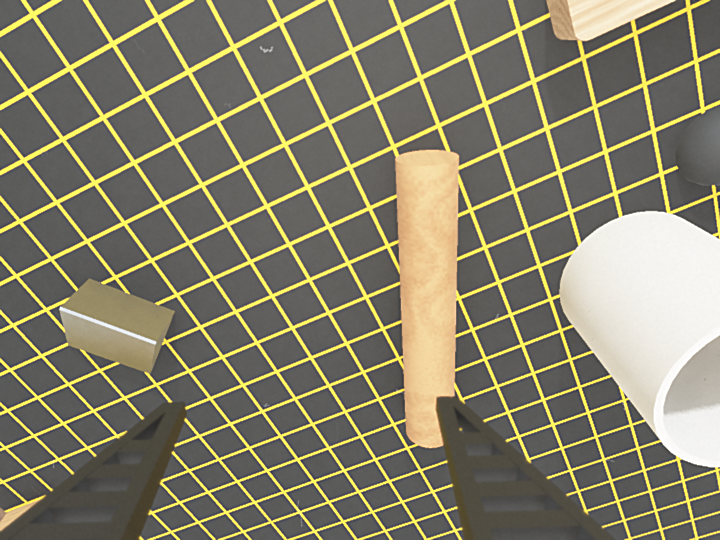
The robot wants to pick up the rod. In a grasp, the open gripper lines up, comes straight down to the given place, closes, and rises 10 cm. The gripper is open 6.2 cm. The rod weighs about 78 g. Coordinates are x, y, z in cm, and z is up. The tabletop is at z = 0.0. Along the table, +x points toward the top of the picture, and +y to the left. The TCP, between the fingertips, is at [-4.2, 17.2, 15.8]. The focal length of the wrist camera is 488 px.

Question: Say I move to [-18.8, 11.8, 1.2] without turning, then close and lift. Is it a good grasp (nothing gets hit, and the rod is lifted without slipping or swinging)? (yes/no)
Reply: yes

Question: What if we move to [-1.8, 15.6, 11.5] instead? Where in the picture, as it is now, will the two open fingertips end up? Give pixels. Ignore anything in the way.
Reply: [266, 248] and [469, 245]

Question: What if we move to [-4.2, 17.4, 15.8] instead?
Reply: [174, 408] and [425, 403]
